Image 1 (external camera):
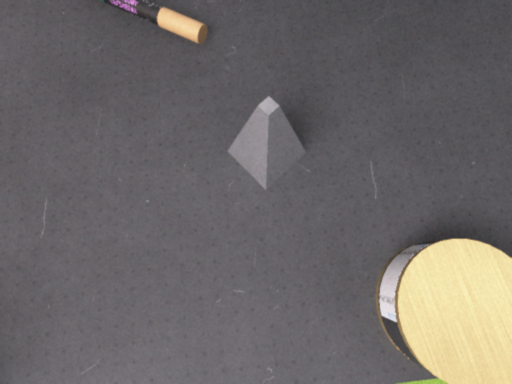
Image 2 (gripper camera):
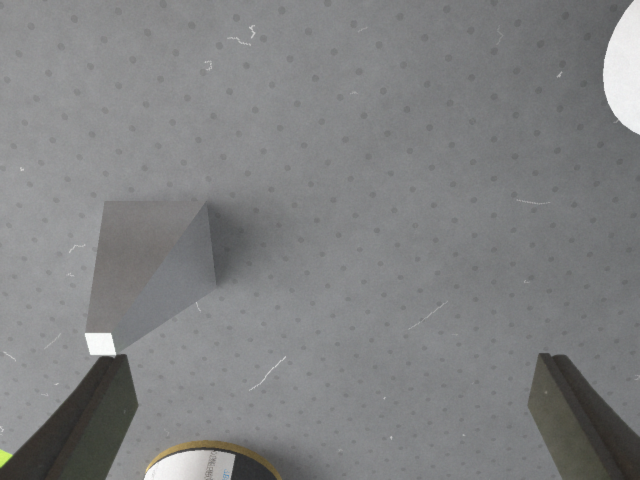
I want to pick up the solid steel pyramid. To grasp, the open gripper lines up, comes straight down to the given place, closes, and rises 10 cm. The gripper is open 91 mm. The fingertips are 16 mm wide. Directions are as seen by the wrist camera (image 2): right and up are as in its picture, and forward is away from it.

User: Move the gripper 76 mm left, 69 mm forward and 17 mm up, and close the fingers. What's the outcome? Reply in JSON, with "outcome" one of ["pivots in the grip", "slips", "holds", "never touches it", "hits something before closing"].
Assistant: {"outcome": "holds"}
